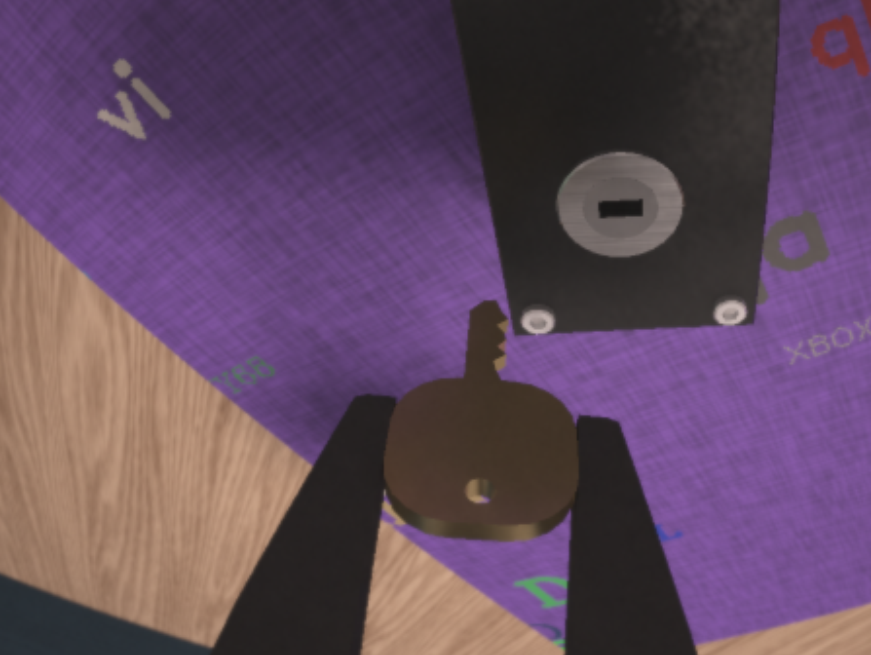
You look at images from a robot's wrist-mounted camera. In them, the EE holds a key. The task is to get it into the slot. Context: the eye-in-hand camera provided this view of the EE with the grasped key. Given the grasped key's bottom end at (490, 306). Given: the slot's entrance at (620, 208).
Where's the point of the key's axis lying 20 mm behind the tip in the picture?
(485, 389)
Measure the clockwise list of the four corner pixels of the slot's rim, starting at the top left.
(597, 201), (642, 198), (643, 215), (599, 218)
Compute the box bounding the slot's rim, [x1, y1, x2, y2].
[597, 198, 643, 218]
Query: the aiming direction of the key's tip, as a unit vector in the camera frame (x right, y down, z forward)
[0.01, -0.70, 0.72]
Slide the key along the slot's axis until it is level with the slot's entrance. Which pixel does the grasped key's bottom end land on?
(495, 266)
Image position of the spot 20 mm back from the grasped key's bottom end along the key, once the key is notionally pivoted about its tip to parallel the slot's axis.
(479, 396)
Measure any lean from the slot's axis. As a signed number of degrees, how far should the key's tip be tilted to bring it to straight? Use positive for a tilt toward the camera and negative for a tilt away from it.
+5°
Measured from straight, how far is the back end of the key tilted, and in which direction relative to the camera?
5°, toward the camera
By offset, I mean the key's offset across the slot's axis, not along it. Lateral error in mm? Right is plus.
-21.4 mm
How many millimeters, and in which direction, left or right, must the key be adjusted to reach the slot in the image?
21.4 mm, right
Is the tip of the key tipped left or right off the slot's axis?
Left
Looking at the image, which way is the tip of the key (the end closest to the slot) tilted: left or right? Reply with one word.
left
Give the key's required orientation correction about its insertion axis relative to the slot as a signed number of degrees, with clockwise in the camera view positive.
-12°
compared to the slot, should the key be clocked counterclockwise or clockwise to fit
counterclockwise
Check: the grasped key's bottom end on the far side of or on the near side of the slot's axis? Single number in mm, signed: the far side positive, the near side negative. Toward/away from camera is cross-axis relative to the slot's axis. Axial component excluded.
13.6
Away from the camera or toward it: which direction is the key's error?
Away from the camera.
